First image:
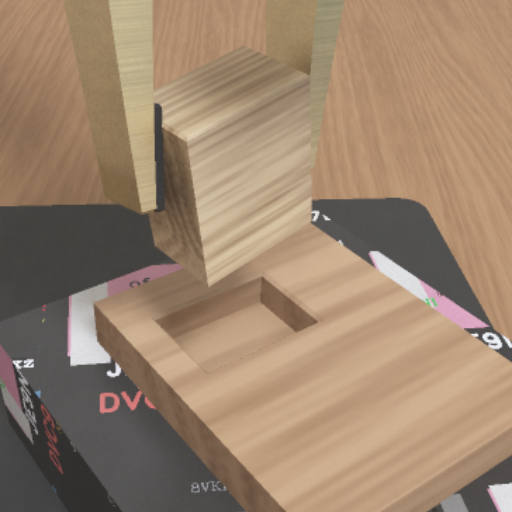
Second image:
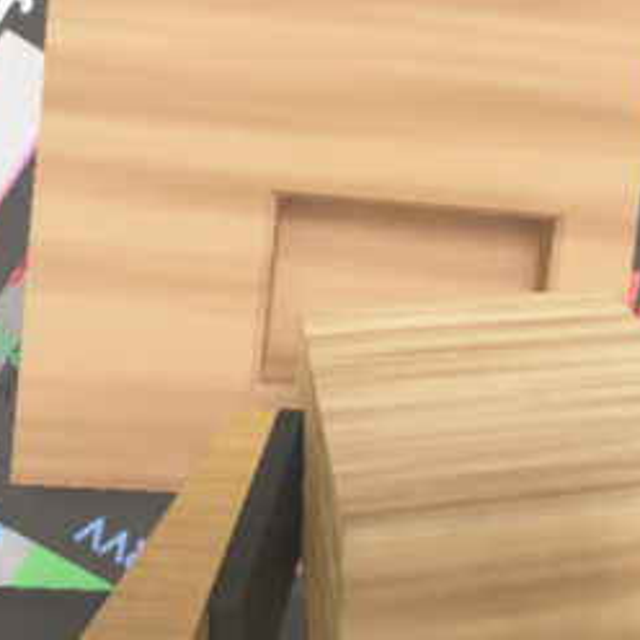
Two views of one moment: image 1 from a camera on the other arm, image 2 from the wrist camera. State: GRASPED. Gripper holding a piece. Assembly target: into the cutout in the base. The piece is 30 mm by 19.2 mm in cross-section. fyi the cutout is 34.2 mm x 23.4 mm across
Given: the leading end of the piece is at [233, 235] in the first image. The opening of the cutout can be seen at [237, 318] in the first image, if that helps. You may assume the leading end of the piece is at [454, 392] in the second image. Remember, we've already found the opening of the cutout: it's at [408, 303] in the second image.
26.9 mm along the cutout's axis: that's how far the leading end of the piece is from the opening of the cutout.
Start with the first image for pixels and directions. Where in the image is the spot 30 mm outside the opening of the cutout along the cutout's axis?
[242, 215]

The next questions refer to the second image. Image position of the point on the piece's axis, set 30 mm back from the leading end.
[553, 591]

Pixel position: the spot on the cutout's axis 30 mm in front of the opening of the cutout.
[413, 423]

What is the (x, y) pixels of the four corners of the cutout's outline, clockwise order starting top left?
[276, 198], [557, 221], [534, 404], [257, 387]

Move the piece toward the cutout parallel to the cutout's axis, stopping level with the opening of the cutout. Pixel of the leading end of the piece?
[440, 291]

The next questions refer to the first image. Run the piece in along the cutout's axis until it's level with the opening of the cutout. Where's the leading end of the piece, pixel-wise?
[229, 327]

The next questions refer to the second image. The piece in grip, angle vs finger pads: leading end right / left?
Left

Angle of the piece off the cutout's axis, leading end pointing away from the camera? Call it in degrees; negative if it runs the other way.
-1

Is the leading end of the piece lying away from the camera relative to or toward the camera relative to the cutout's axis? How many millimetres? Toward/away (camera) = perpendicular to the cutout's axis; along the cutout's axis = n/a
Toward, 1.1 mm

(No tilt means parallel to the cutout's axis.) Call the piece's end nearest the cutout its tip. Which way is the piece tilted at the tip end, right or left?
Left

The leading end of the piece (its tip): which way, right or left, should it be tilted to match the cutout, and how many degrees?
Right, 9°

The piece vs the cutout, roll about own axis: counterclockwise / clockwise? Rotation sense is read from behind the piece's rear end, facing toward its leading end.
Counterclockwise

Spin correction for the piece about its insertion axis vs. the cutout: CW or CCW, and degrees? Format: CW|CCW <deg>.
CW 4

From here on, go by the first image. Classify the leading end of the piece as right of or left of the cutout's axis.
Left

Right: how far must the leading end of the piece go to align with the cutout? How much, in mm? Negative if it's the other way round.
1.9
